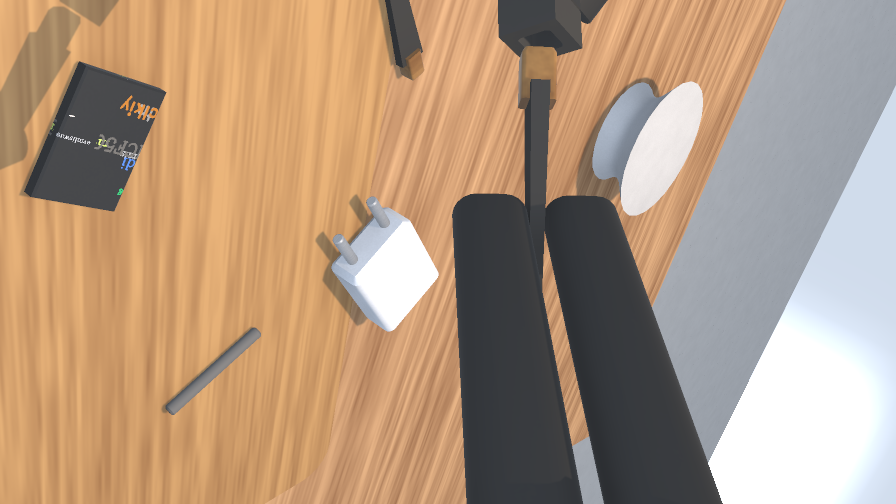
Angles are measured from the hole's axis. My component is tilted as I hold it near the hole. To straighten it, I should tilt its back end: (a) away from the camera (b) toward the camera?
b

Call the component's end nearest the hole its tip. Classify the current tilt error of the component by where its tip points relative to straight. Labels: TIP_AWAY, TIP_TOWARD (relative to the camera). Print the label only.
TIP_TOWARD

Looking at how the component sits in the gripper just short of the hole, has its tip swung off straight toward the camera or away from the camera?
Its tip has swung 10° toward the camera.

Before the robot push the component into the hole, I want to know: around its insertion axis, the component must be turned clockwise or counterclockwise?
Counterclockwise

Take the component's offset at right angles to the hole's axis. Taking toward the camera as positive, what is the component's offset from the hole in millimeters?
1.5 mm

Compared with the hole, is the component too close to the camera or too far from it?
Too close

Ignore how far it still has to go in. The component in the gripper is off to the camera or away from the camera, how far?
To the camera, 1.5 mm.

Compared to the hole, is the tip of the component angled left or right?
Right.

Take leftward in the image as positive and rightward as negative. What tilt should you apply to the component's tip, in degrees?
3°

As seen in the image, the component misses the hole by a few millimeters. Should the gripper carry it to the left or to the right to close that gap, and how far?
To the right, 0.6 mm

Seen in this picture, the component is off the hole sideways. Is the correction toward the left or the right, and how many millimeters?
Toward the right, 0.6 mm
